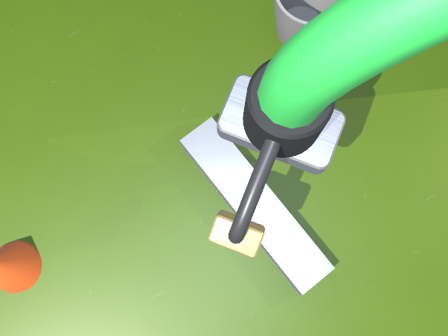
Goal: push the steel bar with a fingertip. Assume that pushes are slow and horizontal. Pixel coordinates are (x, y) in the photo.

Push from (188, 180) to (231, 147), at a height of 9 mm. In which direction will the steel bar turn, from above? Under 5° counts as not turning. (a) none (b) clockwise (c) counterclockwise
b
